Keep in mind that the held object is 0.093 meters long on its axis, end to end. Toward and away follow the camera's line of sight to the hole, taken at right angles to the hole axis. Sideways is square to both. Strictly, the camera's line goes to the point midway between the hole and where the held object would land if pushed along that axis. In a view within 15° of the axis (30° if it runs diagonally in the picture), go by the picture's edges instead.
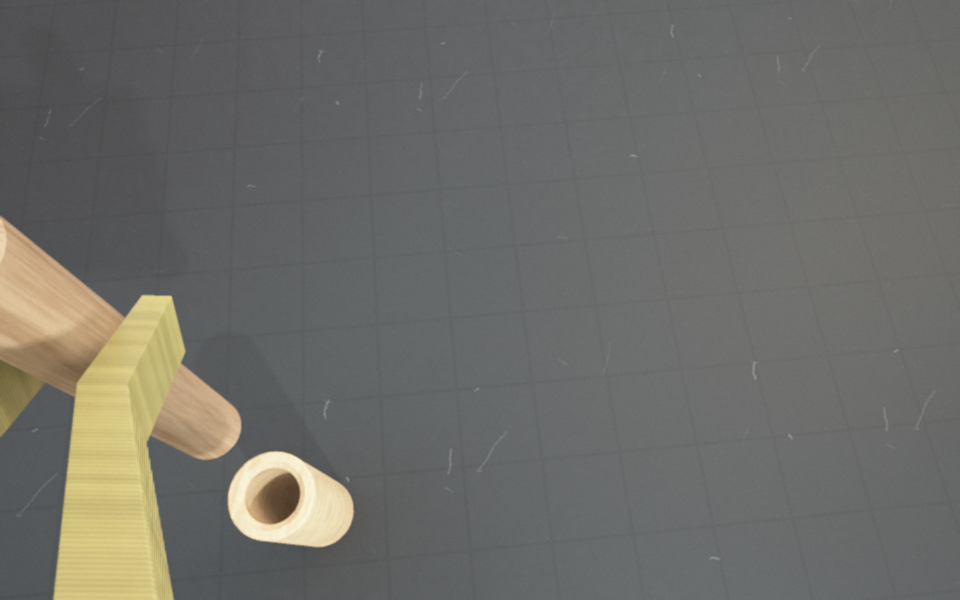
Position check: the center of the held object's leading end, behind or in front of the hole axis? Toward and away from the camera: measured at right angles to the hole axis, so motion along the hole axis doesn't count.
Behind
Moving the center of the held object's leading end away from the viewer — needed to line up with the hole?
No
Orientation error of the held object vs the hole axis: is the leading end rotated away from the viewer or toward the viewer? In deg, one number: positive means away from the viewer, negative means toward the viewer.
0
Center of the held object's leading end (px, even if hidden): (212, 430)
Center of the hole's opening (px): (270, 495)
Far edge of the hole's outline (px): (246, 484)
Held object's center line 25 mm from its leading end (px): (171, 403)
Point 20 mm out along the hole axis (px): (247, 487)
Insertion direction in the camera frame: [-0.01, 0.35, 0.93]
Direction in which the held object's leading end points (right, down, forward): [-0.03, 0.39, 0.92]
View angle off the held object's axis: 22°
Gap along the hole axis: 24.5 mm
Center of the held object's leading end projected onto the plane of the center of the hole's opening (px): (245, 447)
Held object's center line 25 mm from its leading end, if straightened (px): (168, 407)
